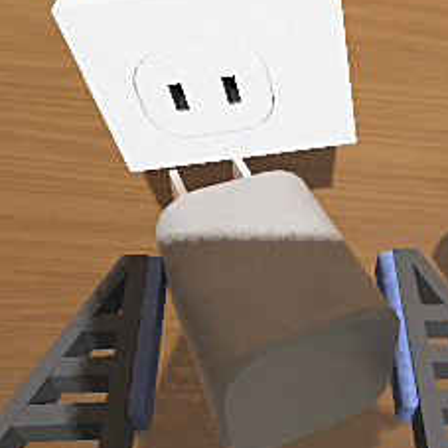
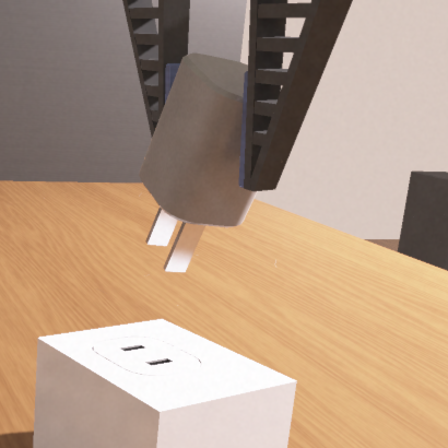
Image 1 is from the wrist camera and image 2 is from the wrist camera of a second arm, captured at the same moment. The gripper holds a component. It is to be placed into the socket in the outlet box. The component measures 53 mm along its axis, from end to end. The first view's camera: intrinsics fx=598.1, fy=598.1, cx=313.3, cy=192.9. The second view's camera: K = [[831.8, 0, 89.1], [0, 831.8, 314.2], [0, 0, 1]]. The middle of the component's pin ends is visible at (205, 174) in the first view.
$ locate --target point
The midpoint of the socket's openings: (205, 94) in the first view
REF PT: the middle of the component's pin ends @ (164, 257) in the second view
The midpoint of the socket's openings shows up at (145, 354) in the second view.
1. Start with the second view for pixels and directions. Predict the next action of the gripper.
Tilt the component's tail end 15.9 deg left and 16.0 deg away from the camera, pivoting on its leading end. Roll it 9.9 deg counterclockwise, as seen from its tail end. Move the component 3 mm left and 1 mm away from the camera. Then guide it straight in.
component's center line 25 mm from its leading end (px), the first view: (247, 256)
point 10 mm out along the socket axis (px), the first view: (201, 120)
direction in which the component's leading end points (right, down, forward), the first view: [-0.41, -0.58, 0.70]
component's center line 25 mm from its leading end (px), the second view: (198, 178)
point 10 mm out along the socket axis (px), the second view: (148, 321)
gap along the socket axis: 29 mm
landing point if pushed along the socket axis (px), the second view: (155, 357)
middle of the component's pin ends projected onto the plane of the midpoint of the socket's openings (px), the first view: (215, 87)
